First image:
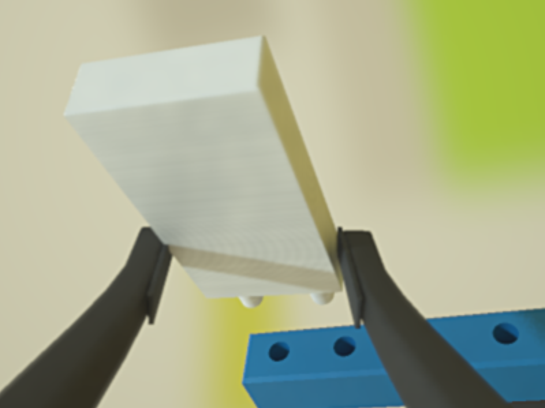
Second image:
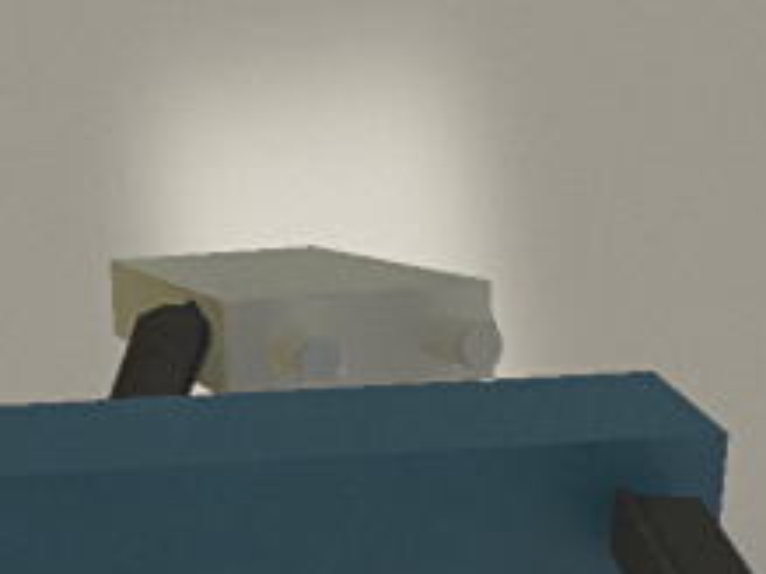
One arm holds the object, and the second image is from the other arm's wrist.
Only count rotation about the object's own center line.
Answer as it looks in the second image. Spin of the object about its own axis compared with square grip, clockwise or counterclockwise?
counterclockwise

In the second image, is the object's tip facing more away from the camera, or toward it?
toward

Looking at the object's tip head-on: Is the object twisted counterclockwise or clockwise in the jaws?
counterclockwise

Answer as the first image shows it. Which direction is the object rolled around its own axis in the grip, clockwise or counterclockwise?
clockwise
